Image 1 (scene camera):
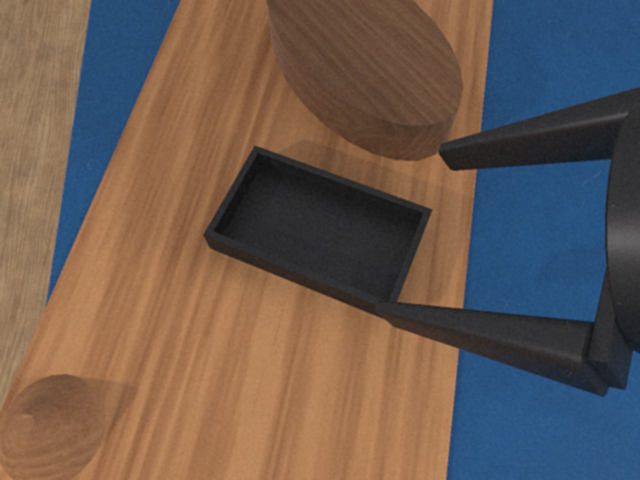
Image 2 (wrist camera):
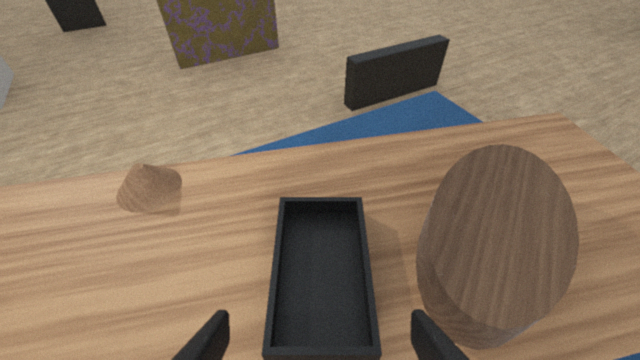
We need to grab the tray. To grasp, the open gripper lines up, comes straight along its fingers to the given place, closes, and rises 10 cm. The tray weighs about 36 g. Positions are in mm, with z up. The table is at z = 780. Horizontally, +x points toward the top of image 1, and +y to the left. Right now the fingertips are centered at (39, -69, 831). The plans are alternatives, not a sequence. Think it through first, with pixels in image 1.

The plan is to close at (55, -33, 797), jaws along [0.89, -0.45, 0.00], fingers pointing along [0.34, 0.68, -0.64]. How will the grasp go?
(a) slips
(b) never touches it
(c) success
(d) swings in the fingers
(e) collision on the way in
Open fingertips: (304, 295) and (370, 173)
Their height above the table: 17 mm
Way in: clear.
The fingers overlap it by 12 mm from their tips.
Width at the pads: 62 mm
Once gripped, the pads press on it about 5° from head-on.
Weight: about 36 g
Center of mass: (319, 231)
The pads can hold that.
Answer: c

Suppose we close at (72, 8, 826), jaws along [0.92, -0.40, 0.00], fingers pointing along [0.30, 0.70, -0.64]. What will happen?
Open fingertips: (220, 243) and (291, 114)
Their height above the table: 46 mm
Way in: clear.
Between the pads: nothing. They close 28 mm to the side of it.
Answer: The fingers miss it, and close on air.

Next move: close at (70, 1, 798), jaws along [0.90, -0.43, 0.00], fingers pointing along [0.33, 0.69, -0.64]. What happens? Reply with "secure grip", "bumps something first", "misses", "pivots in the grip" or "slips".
Open fingertips: (241, 267) and (309, 149)
Their height above the table: 18 mm
Way in: clear.
The fingers overlap it by 10 mm from their tips.
Width at the pads: 62 mm
Once gripped, the pads press on it head-on.
Weight: about 36 g
Center of mass: (319, 231)
The pads can hold that.
Answer: secure grip

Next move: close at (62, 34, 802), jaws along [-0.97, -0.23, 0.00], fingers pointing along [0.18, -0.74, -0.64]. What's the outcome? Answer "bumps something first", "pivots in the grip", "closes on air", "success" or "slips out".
Open fingertips: (203, 154) and (226, 285)
Their height above the table: 22 mm
Way in: clear.
The fingers overlap it by 2 mm from their tips.
They meet a corner or a slope.
That's too steep for friction to hold.
Answer: slips out

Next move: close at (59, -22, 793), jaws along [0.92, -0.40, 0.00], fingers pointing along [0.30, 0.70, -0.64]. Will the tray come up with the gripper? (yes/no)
Open fingertips: (288, 291) and (347, 168)
Their height above the table: 13 mm
Way in: clear.
The fingers overlap it by 17 mm from their tips.
Width at the pads: 61 mm
Once gripped, the pads press on it head-on.
Weight: about 36 g
Center of mass: (319, 231)
The pads can hold that.
Answer: yes
